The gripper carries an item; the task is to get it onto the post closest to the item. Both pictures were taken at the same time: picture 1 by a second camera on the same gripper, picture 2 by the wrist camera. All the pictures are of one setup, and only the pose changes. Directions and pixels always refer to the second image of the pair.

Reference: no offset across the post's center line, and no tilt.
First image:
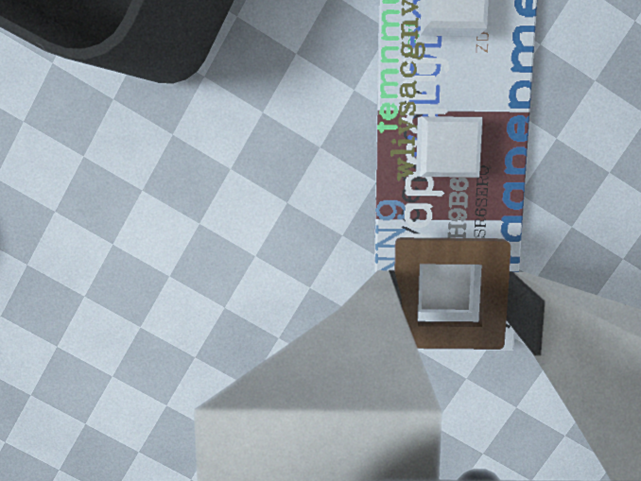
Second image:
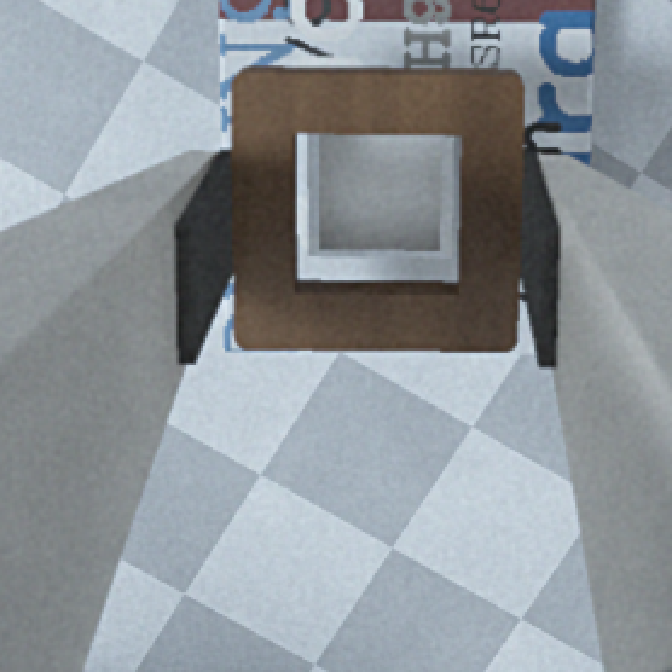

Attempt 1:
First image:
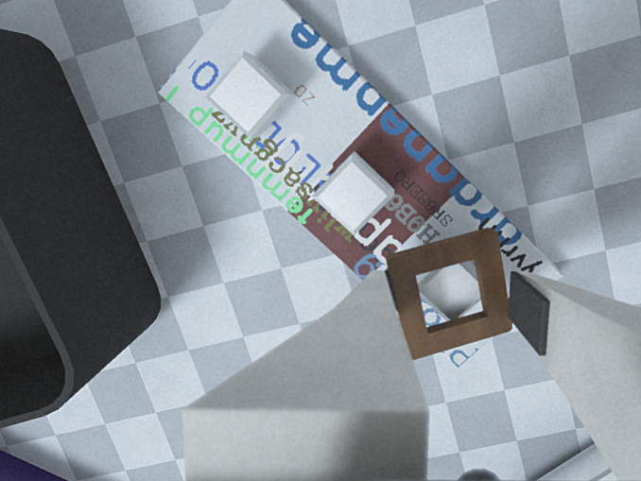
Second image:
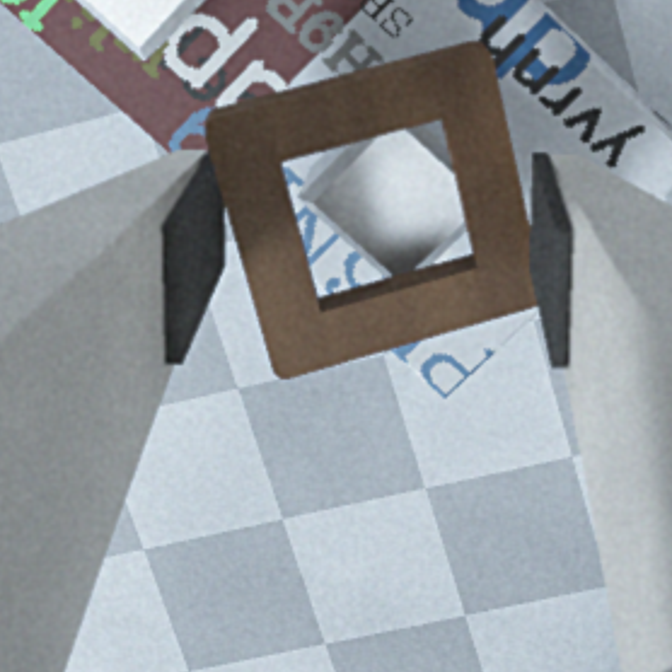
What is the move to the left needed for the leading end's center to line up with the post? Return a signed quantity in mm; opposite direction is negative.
-2.6
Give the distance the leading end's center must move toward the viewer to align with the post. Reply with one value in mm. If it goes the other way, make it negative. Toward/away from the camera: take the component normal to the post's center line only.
-1.3
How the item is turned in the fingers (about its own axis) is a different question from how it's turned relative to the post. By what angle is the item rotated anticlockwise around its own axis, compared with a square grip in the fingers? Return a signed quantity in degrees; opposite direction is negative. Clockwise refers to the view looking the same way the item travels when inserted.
13
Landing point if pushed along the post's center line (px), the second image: (381, 189)

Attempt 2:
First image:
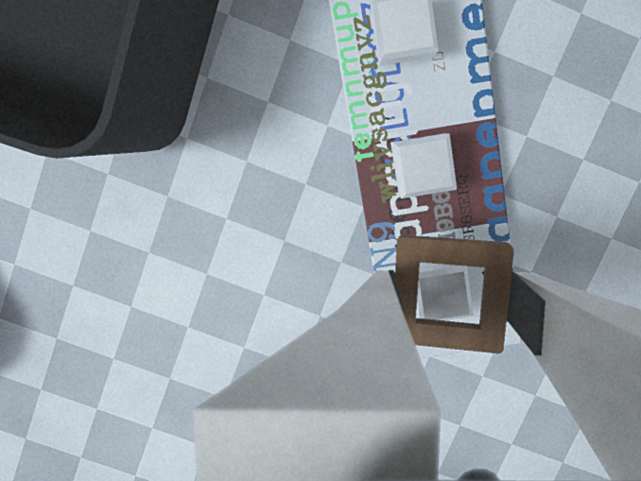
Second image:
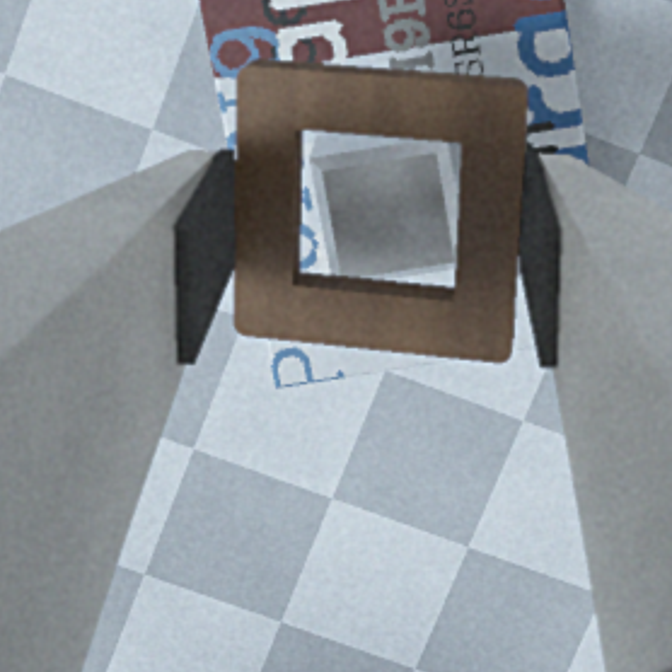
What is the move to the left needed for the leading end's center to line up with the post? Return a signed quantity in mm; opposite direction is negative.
-1.2
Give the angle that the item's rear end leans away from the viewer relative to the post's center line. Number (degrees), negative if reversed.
2
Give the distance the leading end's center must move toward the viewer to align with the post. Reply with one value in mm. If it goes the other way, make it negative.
-6.1
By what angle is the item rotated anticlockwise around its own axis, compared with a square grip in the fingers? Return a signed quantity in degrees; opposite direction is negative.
-2
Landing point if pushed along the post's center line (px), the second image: (384, 174)

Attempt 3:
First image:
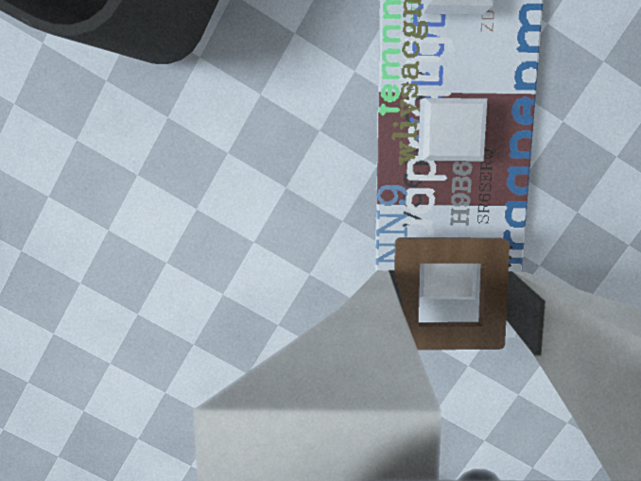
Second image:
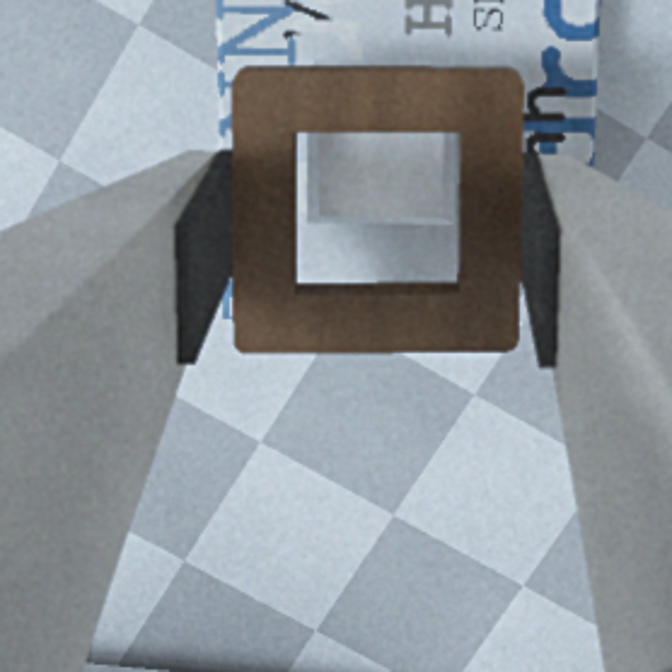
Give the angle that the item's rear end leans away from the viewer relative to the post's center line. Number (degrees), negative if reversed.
-5
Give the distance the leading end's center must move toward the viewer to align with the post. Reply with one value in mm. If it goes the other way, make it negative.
5.5
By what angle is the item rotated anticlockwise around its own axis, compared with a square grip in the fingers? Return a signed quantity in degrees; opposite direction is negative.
0
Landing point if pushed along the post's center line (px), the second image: (378, 198)

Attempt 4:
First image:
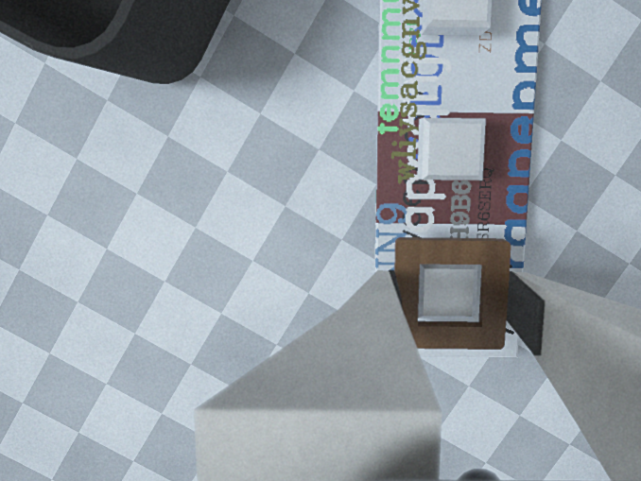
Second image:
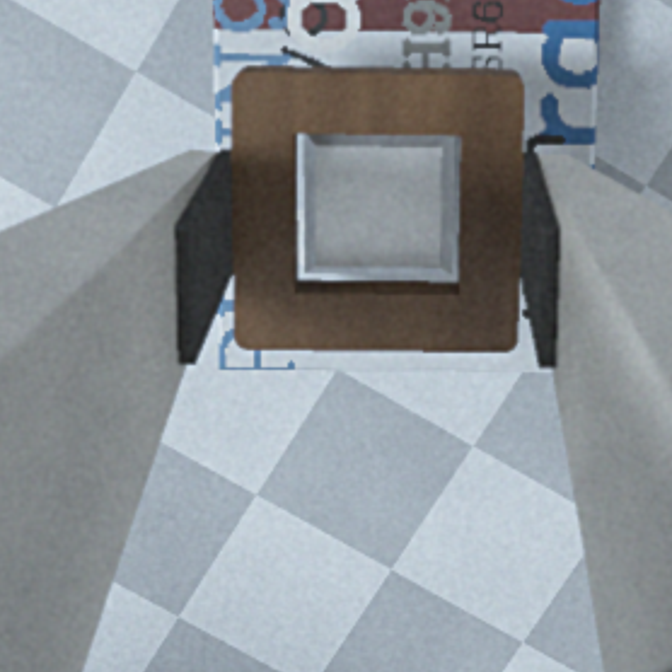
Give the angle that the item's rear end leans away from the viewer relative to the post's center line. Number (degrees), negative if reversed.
0
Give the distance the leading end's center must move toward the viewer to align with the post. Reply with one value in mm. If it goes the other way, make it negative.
-0.6
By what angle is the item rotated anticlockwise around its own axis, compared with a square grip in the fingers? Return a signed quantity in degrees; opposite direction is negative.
0
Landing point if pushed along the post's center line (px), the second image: (378, 203)
